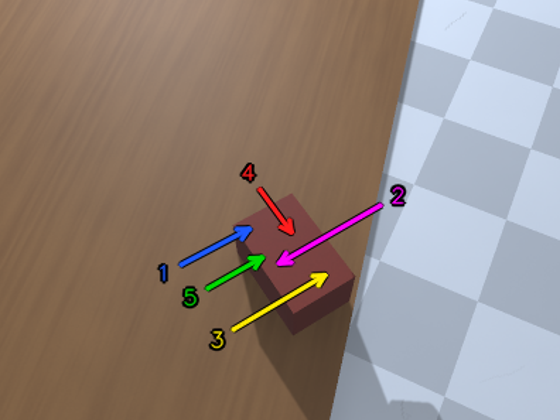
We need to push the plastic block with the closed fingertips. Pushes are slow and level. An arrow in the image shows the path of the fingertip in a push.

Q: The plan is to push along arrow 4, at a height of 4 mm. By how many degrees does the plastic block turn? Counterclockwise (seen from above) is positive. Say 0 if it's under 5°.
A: -8
